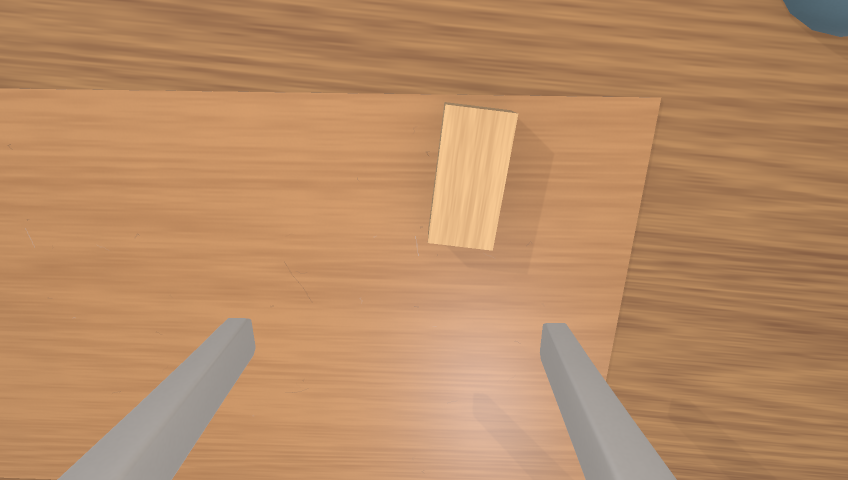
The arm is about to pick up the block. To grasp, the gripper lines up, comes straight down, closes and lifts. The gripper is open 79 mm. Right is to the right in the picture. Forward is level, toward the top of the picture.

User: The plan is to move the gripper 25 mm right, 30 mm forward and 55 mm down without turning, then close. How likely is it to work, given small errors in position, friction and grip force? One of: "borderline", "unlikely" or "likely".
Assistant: borderline

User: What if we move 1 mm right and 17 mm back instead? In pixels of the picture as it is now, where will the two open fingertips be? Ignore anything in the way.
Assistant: (267, 385) and (540, 391)

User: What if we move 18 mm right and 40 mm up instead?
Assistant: (264, 451) and (687, 461)

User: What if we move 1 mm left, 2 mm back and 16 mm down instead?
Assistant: (271, 310) and (525, 314)

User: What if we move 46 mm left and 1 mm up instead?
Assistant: (87, 333) and (372, 338)

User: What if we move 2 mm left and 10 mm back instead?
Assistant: (252, 363) and (532, 368)

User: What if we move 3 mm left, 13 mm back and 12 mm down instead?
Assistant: (263, 348) and (517, 353)

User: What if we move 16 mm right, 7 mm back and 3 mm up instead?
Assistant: (309, 362) and (600, 367)
